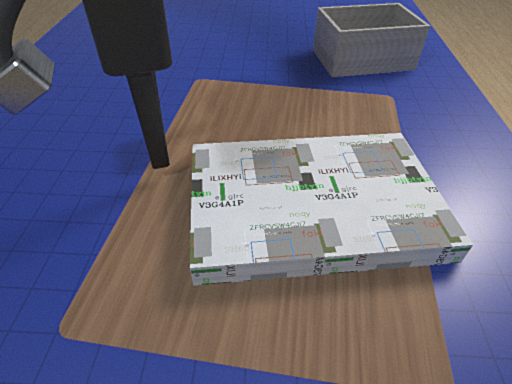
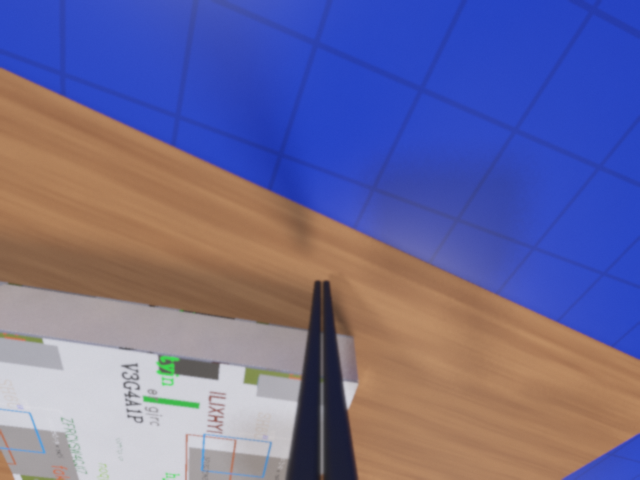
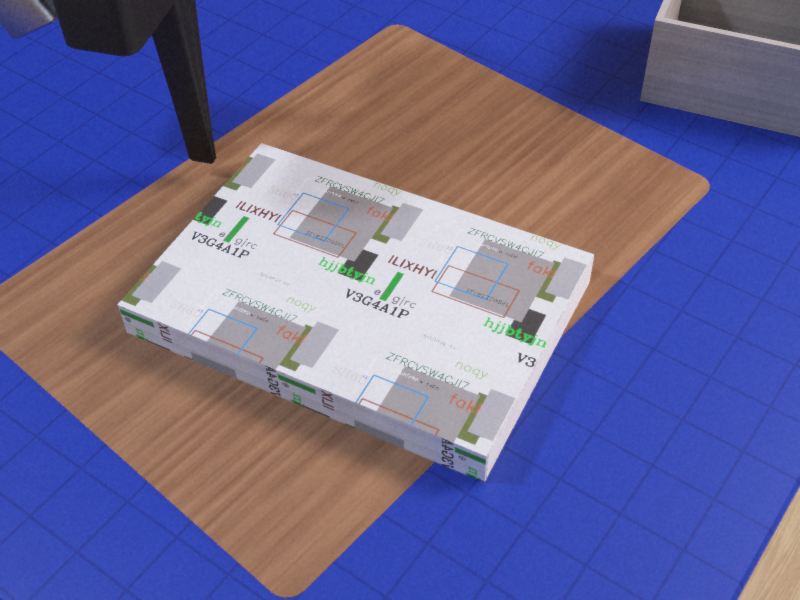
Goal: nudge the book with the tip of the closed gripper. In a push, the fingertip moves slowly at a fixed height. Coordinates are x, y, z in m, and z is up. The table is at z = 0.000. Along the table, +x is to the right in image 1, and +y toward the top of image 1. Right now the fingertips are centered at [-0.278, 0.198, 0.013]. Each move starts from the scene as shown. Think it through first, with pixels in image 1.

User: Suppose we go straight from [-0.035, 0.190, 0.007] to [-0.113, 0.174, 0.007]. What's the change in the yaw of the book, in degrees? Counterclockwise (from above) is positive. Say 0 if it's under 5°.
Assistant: Center of mass: [313, 197]
Path: [442, 180] to [356, 192]
Looking along the push, its line passes 0.002 m right of the center of mass.
That leaves almost no lever to turn it.
Answer: 0

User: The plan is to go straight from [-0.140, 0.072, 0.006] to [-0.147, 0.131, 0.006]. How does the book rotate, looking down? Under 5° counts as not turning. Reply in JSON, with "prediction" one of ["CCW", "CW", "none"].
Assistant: Center of mass: [313, 197]
Path: [344, 307] to [322, 233]
The line of the push goes through the center of mass.
That leaves almost no lever to turn it.
Answer: {"prediction": "none"}

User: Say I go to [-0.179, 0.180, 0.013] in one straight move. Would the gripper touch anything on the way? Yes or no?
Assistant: Path of the gripper's tip: [161, 166] to [277, 181]
Height above the table: 0.013 m to 0.013 m
After 0.021 m, a finger hits the book at [192, 162].
Answer: Yes
